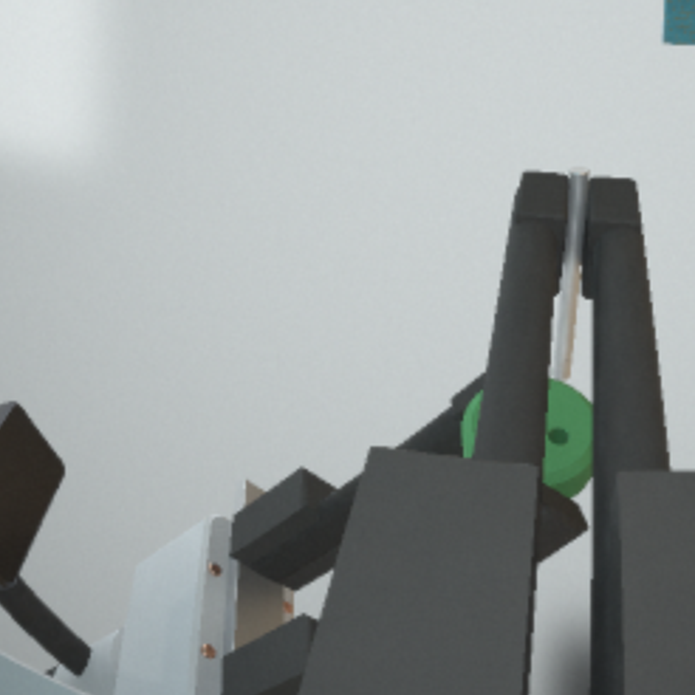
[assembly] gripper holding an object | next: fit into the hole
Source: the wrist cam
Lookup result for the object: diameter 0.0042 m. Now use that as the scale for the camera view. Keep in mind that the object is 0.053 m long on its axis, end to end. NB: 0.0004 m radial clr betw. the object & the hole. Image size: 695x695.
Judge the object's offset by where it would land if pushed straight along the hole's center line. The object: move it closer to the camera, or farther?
Closer

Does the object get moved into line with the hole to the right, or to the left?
right

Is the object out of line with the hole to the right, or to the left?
left

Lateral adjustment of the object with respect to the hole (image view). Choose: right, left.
Right

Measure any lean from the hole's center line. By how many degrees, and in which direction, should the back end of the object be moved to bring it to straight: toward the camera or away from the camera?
14°, toward the camera

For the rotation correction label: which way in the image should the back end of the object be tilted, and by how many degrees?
Right, 2°
